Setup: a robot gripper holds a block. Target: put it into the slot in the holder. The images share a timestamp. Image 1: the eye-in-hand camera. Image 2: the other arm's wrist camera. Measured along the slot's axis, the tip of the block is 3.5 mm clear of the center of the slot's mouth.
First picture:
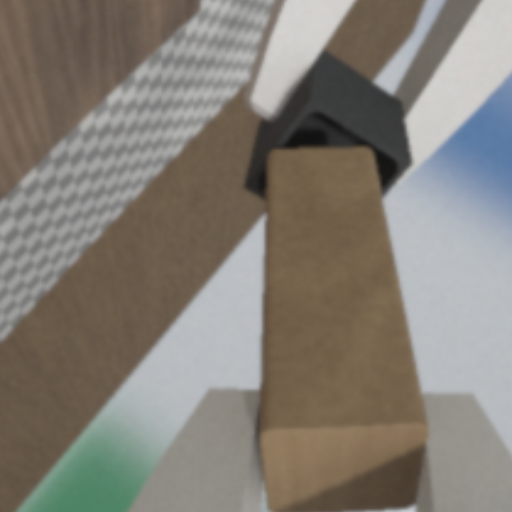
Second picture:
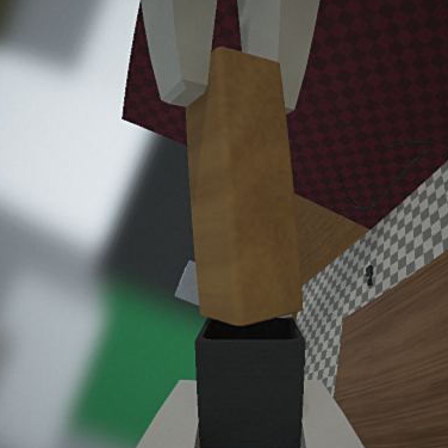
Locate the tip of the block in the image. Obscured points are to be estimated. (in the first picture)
(320, 191)

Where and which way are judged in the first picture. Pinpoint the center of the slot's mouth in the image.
(327, 176)

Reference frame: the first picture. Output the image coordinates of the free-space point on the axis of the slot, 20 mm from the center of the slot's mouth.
(324, 232)

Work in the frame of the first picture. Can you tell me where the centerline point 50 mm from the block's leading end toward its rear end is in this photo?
(336, 383)

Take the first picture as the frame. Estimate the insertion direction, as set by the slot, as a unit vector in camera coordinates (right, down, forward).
[0.01, -0.41, 0.91]

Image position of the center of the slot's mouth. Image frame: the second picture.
(250, 328)

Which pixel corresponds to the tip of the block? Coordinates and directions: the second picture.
(250, 313)

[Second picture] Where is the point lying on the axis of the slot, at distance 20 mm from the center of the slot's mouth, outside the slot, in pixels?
(250, 249)

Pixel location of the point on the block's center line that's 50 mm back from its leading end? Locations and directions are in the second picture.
(235, 123)

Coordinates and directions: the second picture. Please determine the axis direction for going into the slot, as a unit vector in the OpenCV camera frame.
[0.00, 1.00, -0.02]

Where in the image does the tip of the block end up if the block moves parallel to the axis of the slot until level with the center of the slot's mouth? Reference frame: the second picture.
(250, 326)

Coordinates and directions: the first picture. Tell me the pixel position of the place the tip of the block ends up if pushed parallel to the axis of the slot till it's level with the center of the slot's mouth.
(321, 182)

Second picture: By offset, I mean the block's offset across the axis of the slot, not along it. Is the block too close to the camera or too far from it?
Too far

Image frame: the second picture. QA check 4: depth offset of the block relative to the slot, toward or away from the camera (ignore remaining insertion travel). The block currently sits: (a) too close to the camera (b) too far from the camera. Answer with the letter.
b

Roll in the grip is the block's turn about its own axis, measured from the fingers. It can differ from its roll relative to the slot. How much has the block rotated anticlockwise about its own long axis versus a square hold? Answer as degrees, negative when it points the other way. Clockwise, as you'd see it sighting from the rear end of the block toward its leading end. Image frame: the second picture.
0

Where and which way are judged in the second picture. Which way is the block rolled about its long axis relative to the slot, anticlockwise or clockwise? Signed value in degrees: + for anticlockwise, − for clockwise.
35

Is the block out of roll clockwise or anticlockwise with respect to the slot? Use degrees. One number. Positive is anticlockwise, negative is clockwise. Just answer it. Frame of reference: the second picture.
35

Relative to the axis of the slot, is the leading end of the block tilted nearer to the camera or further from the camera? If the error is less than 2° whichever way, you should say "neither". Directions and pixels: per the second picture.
neither

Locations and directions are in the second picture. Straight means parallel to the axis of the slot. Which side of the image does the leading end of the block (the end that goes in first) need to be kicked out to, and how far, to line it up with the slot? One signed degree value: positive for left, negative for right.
5°

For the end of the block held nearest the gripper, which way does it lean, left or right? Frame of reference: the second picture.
left

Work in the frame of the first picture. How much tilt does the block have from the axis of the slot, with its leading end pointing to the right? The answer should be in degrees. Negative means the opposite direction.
-4

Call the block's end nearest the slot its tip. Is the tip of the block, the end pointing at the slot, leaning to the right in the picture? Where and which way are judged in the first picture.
No
